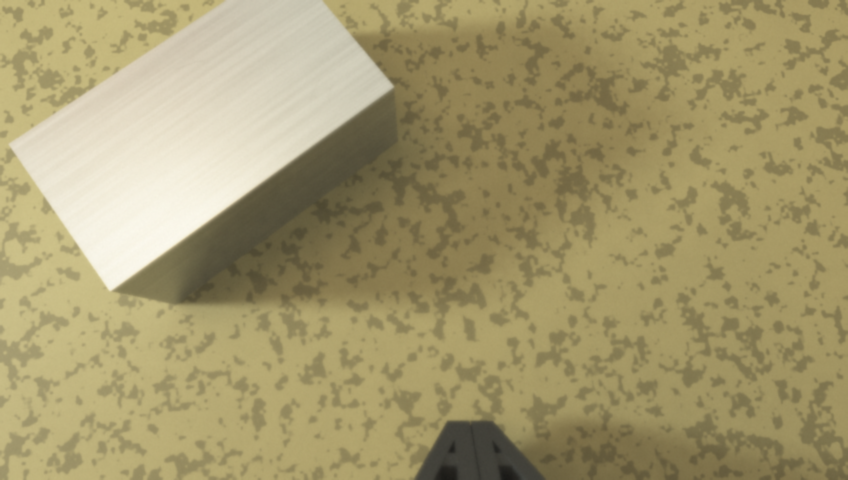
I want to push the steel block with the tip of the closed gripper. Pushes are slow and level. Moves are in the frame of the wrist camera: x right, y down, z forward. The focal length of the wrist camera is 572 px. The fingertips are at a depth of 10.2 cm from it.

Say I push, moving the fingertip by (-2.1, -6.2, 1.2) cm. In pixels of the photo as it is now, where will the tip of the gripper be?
(357, 122)

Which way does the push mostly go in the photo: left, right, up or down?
up

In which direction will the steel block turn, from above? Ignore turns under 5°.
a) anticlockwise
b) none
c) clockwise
a
